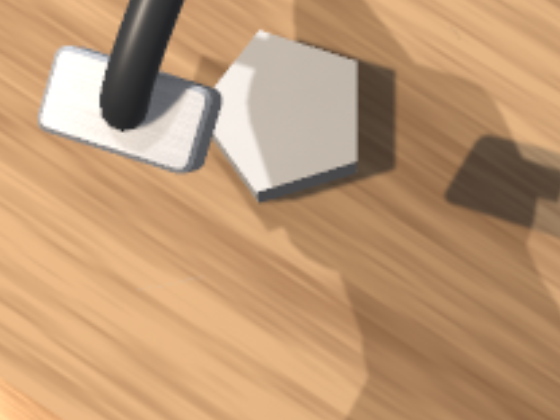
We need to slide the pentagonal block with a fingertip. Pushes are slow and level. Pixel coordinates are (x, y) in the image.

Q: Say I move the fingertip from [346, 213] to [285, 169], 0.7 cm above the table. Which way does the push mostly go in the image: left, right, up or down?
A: left

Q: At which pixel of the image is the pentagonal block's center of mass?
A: [285, 117]

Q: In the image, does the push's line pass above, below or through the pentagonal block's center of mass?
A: Below it

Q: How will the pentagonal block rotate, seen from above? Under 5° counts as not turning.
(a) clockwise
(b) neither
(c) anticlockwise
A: a
